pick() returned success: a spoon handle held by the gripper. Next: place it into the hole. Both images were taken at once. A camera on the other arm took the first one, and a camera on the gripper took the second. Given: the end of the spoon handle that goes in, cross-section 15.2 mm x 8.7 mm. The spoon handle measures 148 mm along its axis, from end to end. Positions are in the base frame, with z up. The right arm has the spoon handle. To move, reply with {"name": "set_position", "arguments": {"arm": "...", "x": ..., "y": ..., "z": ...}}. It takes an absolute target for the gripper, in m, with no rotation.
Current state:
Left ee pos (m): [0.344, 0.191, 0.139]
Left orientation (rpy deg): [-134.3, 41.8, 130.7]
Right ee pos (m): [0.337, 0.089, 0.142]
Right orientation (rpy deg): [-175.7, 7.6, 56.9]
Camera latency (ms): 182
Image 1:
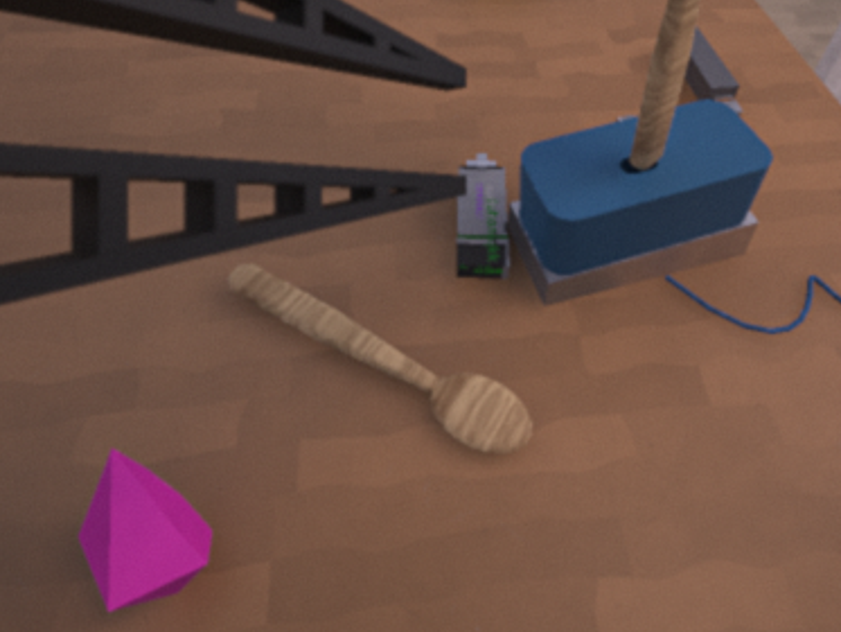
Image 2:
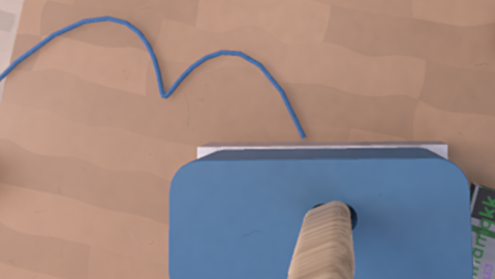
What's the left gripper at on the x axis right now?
0.344 m
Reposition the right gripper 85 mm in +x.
{"name": "set_position", "arguments": {"arm": "right", "x": 0.422, "y": 0.089, "z": 0.142}}
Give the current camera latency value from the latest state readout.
182 ms
